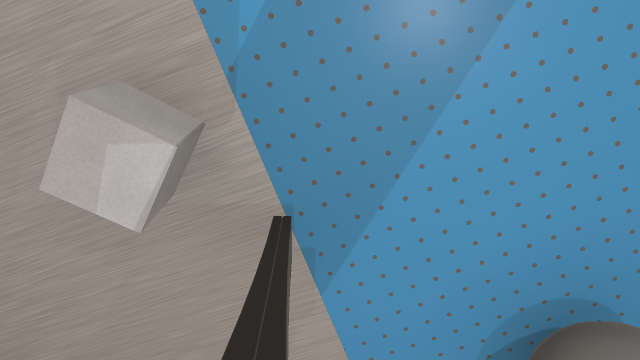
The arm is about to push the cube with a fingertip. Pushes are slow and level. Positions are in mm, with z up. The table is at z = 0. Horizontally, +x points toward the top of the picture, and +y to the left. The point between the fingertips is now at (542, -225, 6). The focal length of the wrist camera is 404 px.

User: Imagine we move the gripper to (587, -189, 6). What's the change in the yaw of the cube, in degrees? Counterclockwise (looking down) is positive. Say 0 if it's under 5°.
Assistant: 50

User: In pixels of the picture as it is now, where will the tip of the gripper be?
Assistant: (153, 95)

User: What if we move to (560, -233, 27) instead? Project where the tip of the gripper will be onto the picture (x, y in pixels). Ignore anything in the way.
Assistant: (304, 211)

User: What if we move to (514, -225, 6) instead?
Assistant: (285, 305)

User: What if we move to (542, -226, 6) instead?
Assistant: (287, 235)
